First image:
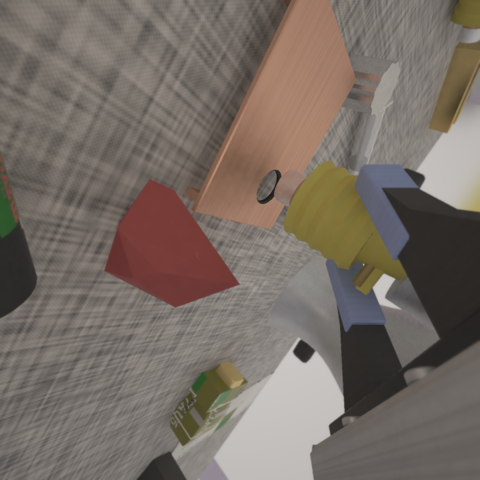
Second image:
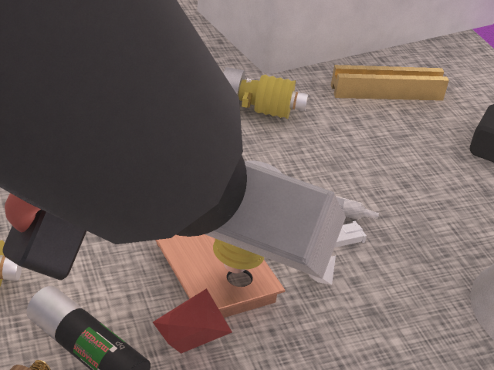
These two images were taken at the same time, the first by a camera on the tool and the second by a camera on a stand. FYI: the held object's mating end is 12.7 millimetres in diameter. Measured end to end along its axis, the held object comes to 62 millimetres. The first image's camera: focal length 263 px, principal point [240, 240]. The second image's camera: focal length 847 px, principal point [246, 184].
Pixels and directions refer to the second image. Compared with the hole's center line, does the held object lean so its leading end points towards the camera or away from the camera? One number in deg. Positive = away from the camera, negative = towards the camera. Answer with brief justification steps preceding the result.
If it were straight, the held object would be seen about 46° from end-on
It's seen about 48° from end-on
Its rear end leans 48 - 46 = 2° away from the camera, so its leading end points towards the camera
Answer: -2
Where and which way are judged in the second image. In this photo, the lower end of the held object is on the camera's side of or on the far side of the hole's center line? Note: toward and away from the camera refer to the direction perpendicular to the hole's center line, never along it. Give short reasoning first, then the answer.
The second image: leading end at [234, 265], hole at [239, 277]
The first image: leading end at [284, 184], hole at [269, 187]
Let g be the gap along the axis, d the offset away from the second image's camera, and s the offset to the right in the second image
s ≈ -3.6 mm
In the second image it looks 6.0 mm out along the axis: 0.71 g + 0.7 d = 6.0
In the first image it looks -3.6 mm across the axis (down is positive): -0.87 d + 0.5 s = -3.6
Solving: g = 6.4 mm, d = 2.1 mm
Answer: Far side
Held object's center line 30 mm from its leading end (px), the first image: [356, 226]
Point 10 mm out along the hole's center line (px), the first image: [288, 198]
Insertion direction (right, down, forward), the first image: [-0.69, -0.52, 0.51]
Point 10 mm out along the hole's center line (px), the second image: [241, 264]
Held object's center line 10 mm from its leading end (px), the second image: [238, 252]
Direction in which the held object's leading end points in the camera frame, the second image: [-0.21, 0.78, 0.59]
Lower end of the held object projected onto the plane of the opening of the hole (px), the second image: [233, 274]
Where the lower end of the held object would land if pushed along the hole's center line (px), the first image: [271, 177]
